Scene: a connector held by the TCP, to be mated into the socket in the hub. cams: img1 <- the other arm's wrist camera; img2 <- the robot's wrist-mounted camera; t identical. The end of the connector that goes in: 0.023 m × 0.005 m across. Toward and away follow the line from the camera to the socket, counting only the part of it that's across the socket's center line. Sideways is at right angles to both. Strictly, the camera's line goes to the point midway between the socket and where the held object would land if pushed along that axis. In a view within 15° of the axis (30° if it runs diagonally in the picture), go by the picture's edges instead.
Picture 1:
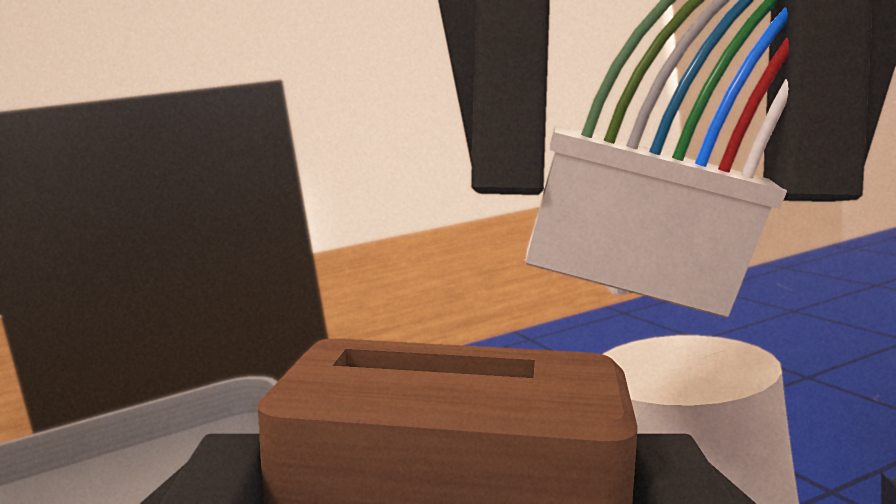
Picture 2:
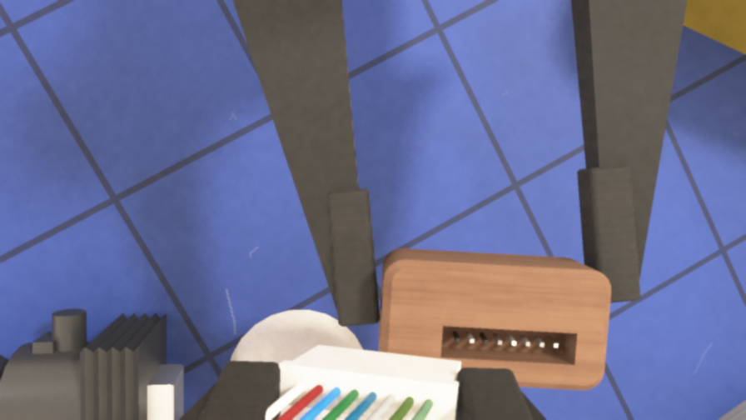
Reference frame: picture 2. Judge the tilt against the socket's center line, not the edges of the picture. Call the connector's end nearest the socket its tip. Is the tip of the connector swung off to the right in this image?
Yes.
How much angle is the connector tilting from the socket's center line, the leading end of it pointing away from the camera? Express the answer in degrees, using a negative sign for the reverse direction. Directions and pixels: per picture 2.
10
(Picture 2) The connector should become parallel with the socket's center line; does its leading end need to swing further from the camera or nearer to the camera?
nearer
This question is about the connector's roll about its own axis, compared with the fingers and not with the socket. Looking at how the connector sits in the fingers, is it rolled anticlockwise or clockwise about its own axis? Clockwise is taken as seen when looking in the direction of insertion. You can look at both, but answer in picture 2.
clockwise
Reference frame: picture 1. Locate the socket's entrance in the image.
(434, 362)
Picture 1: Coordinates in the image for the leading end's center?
(623, 283)
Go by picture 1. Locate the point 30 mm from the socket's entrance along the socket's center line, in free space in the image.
(435, 107)
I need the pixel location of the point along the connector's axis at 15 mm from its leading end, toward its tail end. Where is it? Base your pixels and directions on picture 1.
(665, 158)
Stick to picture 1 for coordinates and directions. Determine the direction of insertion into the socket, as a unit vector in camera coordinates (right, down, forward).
[-0.01, 0.97, 0.22]
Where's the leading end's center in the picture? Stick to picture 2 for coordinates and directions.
(387, 368)
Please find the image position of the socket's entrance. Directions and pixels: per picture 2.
(508, 345)
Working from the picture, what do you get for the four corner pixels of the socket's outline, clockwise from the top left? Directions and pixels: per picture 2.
(442, 325), (577, 333), (574, 364), (440, 357)
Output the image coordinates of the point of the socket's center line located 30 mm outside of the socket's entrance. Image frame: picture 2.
(563, 418)
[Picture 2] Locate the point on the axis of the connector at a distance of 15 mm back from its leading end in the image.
(364, 394)
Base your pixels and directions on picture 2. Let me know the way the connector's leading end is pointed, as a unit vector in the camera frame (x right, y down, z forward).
[0.23, 0.03, 0.97]
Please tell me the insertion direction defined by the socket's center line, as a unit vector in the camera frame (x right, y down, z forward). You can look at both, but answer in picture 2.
[0.00, -0.08, 1.00]
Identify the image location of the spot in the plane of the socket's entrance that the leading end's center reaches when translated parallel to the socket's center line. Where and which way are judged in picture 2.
(385, 348)
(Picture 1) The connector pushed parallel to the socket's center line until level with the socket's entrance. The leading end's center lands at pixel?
(617, 368)
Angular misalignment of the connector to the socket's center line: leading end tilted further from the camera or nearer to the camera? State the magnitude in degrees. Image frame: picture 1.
further, 6°
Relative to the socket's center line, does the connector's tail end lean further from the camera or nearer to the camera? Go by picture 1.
nearer
